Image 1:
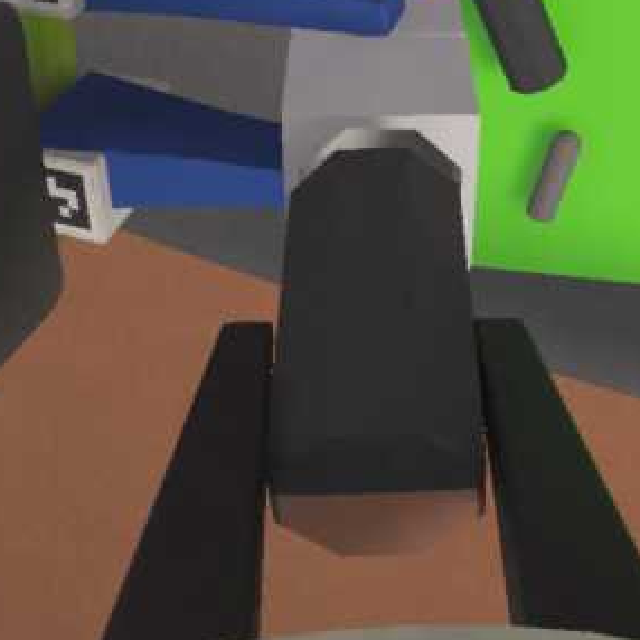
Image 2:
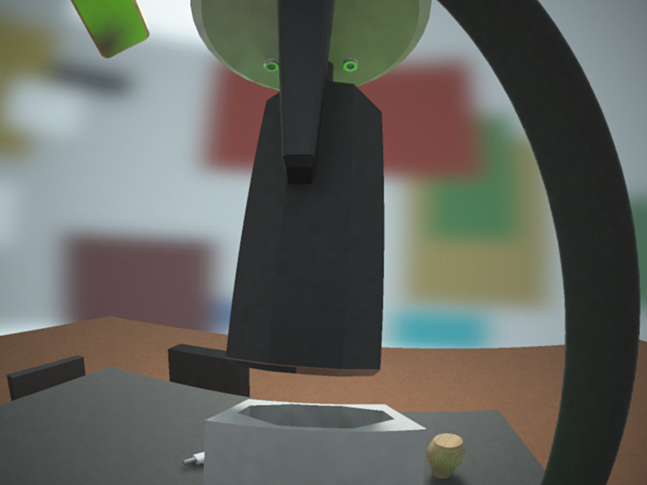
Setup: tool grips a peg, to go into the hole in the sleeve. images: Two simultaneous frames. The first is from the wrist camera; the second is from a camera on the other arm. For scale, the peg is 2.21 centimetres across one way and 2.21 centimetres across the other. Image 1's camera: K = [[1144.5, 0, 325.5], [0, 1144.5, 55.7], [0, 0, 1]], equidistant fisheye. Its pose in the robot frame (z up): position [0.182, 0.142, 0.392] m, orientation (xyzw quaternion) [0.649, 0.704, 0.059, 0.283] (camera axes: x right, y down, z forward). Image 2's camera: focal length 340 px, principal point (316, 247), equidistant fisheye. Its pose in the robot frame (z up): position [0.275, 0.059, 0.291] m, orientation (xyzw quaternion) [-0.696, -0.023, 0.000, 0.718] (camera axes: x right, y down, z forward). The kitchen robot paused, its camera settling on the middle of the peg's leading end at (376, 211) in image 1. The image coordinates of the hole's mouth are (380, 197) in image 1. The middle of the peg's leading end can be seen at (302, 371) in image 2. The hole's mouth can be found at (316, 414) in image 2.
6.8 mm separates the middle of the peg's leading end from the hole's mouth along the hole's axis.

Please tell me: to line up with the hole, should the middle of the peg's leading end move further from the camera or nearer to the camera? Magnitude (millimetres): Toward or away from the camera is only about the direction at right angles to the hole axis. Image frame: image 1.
2.5 mm further

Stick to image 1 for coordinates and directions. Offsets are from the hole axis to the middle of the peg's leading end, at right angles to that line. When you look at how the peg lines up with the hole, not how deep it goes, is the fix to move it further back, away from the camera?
Yes

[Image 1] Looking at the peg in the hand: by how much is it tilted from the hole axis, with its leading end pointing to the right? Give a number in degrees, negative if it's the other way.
+1

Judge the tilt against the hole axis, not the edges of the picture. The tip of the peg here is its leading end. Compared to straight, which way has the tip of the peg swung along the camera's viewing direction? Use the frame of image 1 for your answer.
Toward the camera

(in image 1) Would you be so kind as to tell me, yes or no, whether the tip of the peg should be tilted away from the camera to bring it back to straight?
Yes

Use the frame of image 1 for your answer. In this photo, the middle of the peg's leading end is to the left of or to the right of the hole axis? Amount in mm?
0.5 mm left
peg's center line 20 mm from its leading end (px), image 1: (377, 314)
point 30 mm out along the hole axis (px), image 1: (384, 343)
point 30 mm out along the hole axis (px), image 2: (323, 231)
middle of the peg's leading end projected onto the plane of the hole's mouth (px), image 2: (300, 413)
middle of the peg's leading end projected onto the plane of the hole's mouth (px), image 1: (375, 182)

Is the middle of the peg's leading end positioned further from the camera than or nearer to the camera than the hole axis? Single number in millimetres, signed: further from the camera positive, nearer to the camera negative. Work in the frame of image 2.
-0.6
